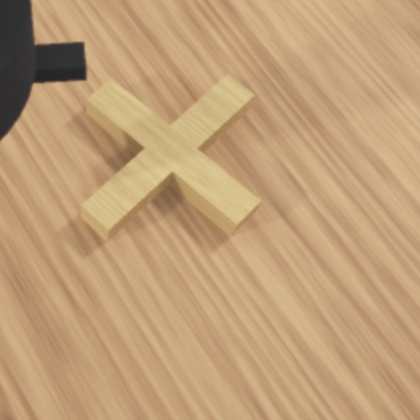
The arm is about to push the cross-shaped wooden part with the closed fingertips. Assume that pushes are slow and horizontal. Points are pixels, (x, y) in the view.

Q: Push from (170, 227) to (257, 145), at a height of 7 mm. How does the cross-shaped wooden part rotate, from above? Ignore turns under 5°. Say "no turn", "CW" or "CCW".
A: CCW
